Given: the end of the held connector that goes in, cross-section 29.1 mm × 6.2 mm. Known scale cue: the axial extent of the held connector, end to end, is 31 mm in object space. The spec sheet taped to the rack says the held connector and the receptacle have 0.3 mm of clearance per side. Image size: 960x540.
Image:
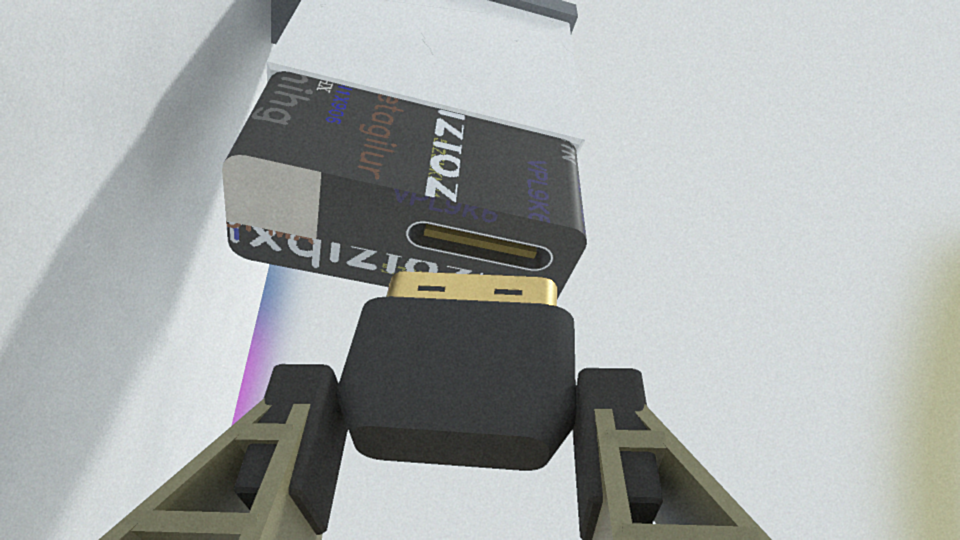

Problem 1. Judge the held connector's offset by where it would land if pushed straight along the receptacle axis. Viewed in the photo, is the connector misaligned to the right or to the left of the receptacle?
Left
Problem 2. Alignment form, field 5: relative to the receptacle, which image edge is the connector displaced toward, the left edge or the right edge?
Left edge
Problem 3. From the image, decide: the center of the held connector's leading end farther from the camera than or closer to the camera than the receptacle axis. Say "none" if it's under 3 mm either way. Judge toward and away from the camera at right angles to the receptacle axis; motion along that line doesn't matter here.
closer
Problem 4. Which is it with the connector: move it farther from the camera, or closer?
Move it farther from the camera, 7.3 mm.
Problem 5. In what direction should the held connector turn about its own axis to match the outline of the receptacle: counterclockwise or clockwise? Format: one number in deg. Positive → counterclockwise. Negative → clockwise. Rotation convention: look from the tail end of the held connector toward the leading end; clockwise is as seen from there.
-17
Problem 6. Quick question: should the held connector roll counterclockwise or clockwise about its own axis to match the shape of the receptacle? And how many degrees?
clockwise, 17°
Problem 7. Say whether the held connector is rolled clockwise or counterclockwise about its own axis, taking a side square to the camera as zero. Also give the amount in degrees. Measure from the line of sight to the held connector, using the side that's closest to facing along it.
counterclockwise, 8°
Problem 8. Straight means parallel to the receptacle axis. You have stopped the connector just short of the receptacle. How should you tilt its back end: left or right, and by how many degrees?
Right, 3°
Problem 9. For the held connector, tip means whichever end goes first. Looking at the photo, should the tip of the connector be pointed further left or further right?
It should be pointed further left.
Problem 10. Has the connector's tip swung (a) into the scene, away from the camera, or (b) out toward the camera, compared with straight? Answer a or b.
a
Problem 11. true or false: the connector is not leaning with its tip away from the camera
false
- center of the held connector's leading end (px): [473, 285]
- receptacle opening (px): [480, 246]
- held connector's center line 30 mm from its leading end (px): [450, 441]
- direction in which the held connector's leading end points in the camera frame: [0.10, -0.70, 0.71]
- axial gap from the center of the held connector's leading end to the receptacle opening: 17.1 mm
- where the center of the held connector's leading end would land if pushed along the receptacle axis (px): [477, 219]
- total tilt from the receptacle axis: 4°
